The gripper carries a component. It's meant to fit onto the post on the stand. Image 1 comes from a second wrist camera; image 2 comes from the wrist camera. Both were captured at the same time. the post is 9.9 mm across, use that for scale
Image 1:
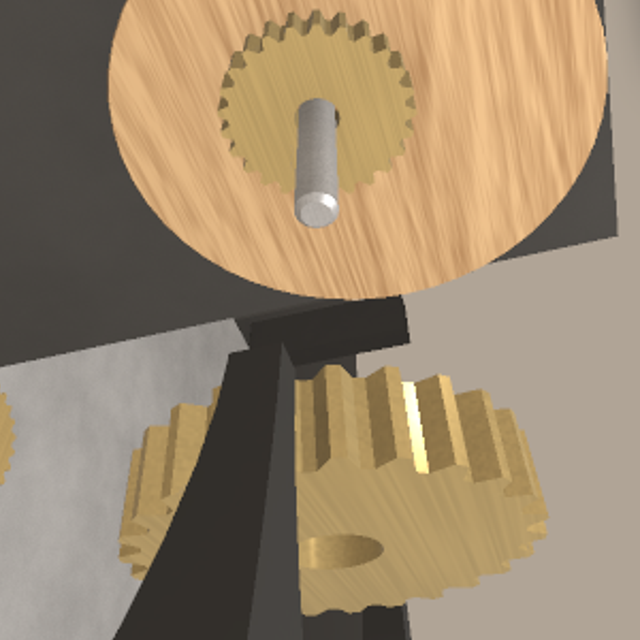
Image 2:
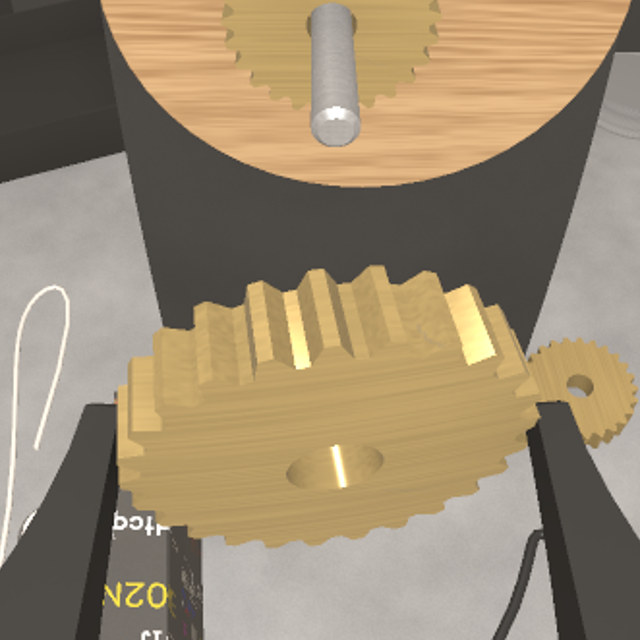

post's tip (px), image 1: (316, 214)
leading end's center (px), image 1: (330, 470)
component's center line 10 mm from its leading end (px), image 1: (335, 549)
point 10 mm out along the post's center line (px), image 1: (316, 244)
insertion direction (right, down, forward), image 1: [0.00, -0.56, 0.83]
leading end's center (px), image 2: (321, 401)
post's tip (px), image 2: (336, 132)
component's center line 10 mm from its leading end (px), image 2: (334, 466)
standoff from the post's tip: 62.3 mm
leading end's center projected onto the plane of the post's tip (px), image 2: (319, 119)
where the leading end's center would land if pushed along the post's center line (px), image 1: (326, 199)
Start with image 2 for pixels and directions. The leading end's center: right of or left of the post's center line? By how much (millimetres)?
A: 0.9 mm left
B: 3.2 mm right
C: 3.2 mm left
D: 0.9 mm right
C
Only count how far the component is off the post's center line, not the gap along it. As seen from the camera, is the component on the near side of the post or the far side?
near
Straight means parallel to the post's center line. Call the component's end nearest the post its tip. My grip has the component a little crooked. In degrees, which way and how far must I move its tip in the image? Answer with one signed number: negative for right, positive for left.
-9°
